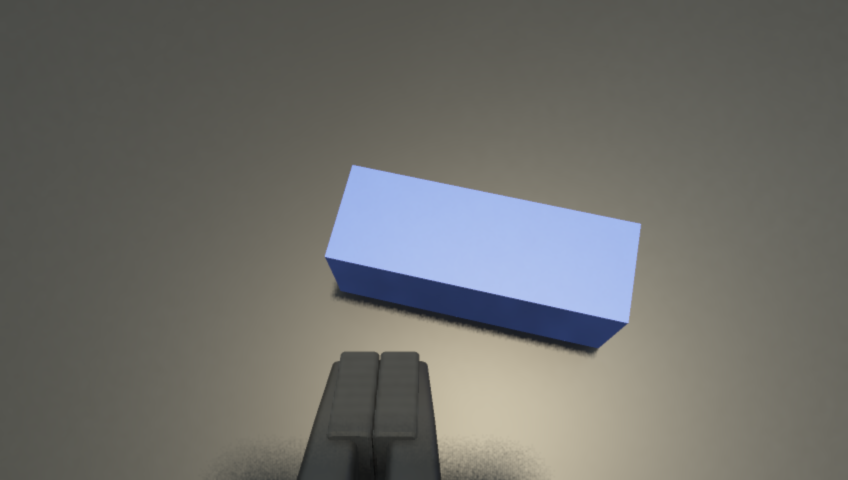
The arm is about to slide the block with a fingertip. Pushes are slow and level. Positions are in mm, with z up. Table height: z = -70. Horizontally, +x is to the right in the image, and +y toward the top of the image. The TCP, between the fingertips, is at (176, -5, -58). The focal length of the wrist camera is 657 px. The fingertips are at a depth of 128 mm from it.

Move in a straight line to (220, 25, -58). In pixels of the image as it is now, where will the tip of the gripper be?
(593, 236)

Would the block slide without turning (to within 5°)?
No.
